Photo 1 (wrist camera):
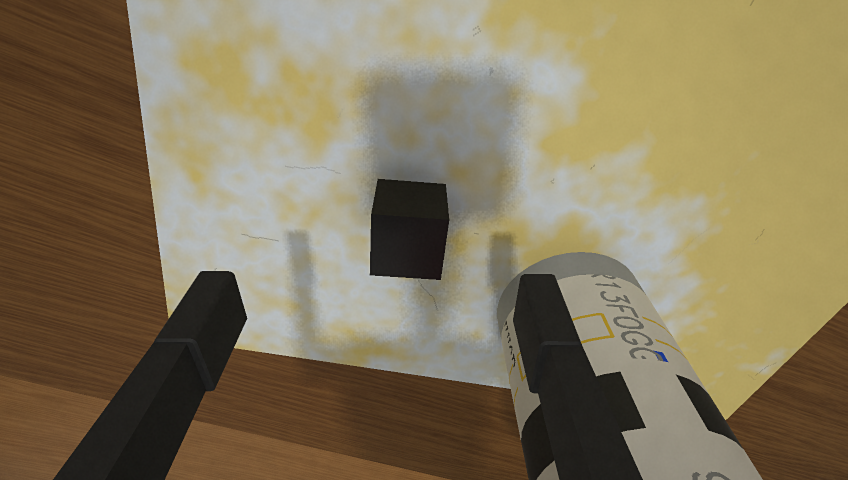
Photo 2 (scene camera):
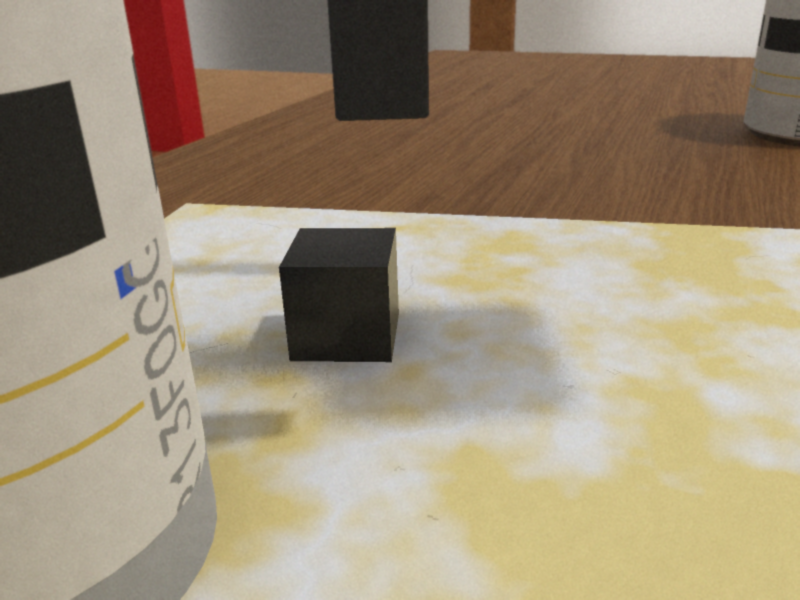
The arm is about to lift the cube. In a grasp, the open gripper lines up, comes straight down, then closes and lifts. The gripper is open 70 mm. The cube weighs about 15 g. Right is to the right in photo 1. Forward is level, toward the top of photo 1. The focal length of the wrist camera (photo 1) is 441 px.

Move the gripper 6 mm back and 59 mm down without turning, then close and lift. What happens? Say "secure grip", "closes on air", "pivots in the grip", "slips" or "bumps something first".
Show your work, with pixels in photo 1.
Open fingertips: (299, 203) and (486, 205)
Their height above the table: 6 mm
Way in: clear.
The fingers overlap it by 20 mm from their tips.
Width at the pads: 26 mm
Once gripped, the pads press on it head-on.
Weight: about 15 g
Center of mass: (408, 228), 8 mm horizontally from the middle of where it's gripped
The pads can hold that.
Answer: secure grip

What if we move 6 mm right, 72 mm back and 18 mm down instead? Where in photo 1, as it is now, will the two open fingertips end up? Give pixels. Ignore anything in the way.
(317, 405) and (500, 406)

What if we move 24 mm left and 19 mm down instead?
(180, 252) and (422, 254)

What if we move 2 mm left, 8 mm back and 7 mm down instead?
(251, 302) and (502, 304)
